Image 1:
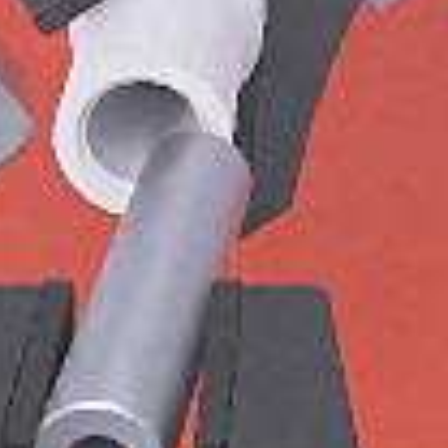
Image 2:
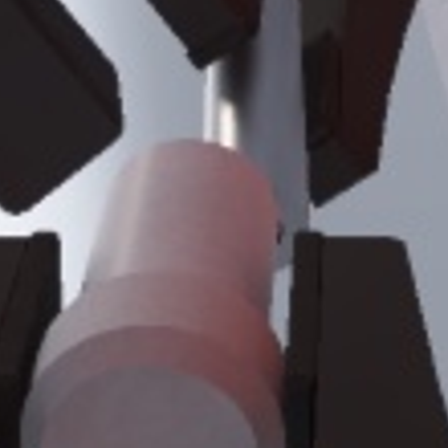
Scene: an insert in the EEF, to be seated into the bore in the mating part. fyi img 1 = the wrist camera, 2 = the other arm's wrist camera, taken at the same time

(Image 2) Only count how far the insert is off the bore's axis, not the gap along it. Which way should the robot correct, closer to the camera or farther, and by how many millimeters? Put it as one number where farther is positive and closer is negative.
-1 mm
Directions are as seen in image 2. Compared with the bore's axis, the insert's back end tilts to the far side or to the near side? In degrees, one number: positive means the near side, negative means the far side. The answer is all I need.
4
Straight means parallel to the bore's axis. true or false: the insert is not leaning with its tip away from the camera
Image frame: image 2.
false
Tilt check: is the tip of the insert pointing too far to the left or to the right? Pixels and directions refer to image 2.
right
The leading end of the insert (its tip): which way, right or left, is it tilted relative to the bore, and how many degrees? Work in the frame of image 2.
Right, 4°
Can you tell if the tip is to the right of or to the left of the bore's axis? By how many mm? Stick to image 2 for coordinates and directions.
5 mm right
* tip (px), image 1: (196, 179)
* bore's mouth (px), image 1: (142, 138)
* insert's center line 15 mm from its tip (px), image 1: (155, 302)
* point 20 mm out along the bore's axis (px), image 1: (107, 306)
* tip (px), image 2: (255, 231)
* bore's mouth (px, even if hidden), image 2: (190, 218)
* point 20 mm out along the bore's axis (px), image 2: (214, 77)
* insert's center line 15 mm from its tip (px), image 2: (255, 108)
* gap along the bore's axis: 1 mm
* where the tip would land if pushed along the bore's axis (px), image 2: (255, 235)
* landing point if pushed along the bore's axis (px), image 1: (197, 175)
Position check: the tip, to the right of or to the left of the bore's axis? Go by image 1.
right
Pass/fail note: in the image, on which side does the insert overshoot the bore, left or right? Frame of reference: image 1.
Right
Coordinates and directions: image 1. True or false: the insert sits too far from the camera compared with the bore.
True
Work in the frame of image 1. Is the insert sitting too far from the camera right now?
Yes
